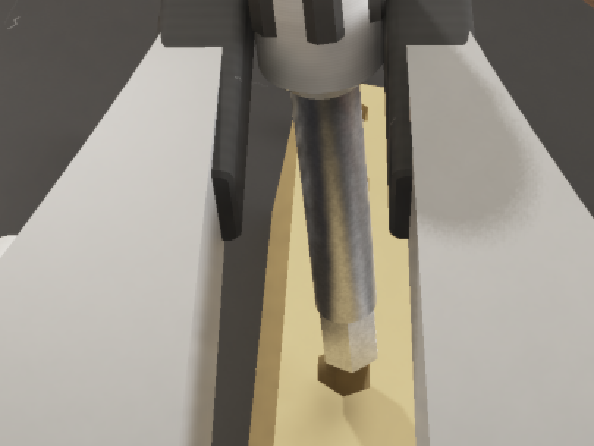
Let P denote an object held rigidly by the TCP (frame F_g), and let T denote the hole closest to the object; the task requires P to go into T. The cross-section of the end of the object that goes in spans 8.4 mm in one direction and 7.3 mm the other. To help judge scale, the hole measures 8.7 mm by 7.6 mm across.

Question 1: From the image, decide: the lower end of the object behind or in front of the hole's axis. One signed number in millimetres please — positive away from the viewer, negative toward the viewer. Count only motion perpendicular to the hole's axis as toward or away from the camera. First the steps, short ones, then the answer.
Tip at [351, 351], hole at [343, 371]
Gap along the axis ≈ 5.5 mm
Pushed straight in, it lands at [343, 378]
Its miss has a component of 6.1 px toward the viewer
Scale that way ≈ 5.46 px/mm
Offset = 6.1 / 5.46 = 1.1 mm
Answer: -1.1

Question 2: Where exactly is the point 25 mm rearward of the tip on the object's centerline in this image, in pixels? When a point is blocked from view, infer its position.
[337, 216]

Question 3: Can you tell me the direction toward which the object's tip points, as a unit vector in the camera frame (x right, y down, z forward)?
[0.07, 0.86, 0.51]
